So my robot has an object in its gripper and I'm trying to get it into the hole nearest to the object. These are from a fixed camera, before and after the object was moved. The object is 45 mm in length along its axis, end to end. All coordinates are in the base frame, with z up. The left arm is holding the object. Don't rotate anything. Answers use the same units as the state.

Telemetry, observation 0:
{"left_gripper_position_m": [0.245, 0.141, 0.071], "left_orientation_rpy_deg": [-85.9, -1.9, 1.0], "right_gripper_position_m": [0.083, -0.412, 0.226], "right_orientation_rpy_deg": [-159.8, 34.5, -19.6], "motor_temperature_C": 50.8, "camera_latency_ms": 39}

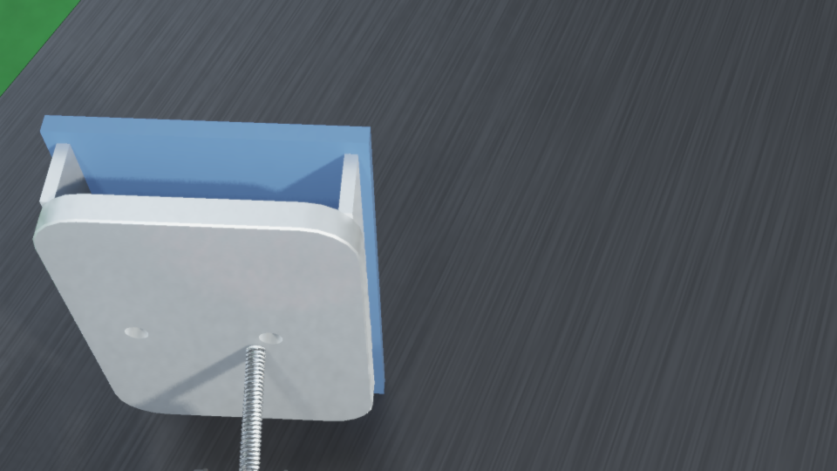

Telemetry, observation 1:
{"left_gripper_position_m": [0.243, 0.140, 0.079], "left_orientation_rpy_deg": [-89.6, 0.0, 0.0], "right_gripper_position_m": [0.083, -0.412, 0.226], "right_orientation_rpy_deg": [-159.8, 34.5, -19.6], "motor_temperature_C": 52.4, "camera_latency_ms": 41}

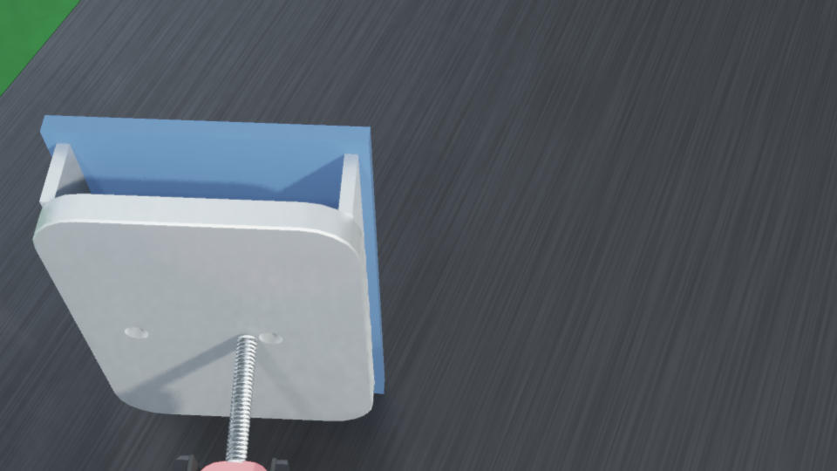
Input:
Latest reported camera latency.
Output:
41 ms
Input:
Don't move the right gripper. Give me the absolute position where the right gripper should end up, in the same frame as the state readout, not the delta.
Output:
[0.083, -0.412, 0.226]
